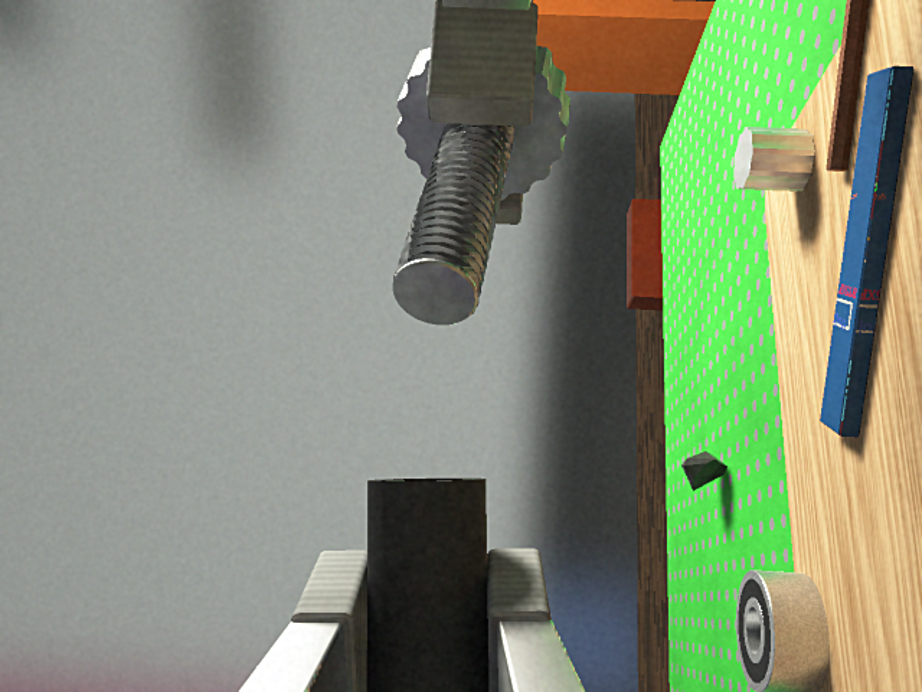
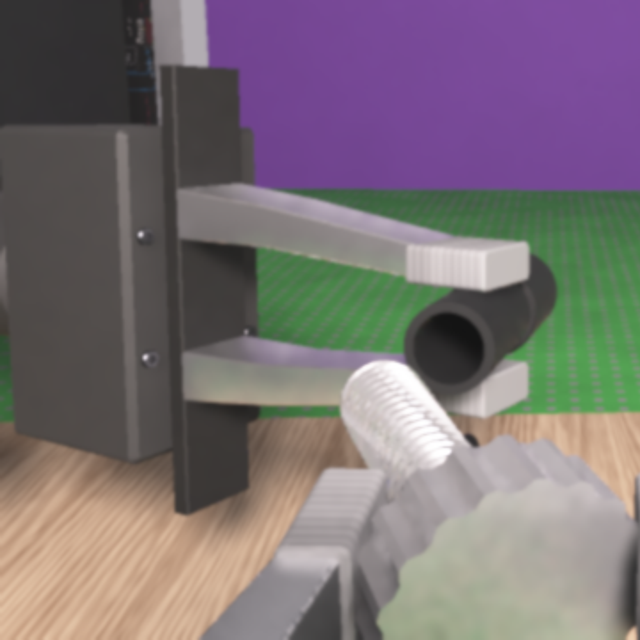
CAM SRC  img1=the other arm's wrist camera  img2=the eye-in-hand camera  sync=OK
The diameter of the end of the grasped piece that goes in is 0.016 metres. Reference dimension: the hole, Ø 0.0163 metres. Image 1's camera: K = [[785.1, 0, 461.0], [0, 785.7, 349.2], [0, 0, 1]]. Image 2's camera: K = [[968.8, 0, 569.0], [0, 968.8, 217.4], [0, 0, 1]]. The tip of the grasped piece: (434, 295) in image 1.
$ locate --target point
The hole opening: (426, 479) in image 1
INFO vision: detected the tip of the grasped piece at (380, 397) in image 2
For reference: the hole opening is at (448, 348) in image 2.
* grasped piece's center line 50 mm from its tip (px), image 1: (476, 141)
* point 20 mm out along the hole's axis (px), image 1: (426, 366)
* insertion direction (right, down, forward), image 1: [0.01, 0.99, -0.14]
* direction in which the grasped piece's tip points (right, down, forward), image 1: [-0.16, 0.72, -0.67]
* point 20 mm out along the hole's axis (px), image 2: (420, 372)
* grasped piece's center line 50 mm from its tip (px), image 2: (474, 543)
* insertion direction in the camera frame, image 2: [0.16, -0.10, 0.98]
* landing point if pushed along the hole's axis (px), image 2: (431, 356)
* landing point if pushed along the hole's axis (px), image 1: (436, 479)
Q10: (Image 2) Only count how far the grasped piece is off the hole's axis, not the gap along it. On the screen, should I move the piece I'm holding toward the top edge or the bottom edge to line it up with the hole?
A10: top
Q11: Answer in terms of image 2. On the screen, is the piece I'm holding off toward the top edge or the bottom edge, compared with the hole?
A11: bottom
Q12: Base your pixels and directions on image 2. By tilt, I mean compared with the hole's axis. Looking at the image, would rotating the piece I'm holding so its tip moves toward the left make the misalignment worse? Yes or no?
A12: Yes
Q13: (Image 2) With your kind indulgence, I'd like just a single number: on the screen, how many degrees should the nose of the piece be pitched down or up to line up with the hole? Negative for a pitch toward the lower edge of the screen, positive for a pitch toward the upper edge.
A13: -9°
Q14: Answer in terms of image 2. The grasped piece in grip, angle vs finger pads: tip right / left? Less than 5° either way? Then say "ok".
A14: left
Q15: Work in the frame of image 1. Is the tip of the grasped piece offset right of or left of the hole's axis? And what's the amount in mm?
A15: right, 2 mm
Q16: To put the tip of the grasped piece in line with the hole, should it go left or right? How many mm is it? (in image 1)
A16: left, 2 mm
